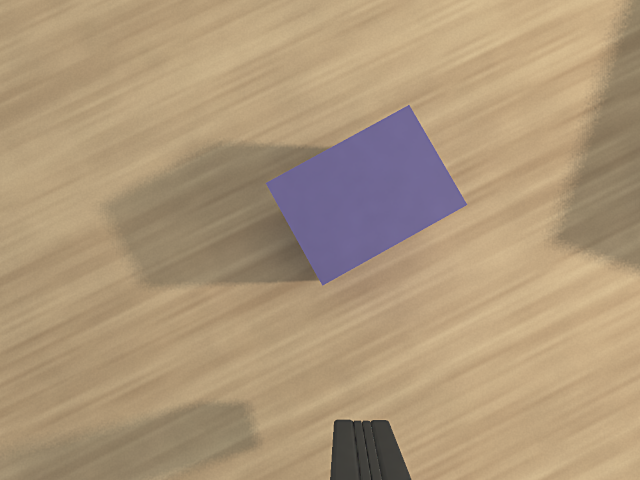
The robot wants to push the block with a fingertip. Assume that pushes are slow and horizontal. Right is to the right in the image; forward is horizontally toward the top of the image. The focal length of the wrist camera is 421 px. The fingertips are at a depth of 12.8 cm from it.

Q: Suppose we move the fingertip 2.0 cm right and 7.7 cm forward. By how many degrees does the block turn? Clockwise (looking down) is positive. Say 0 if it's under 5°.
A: -34

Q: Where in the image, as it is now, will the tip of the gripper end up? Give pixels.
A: (421, 192)

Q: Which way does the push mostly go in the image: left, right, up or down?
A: up

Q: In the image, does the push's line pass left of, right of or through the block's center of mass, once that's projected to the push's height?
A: Right of it
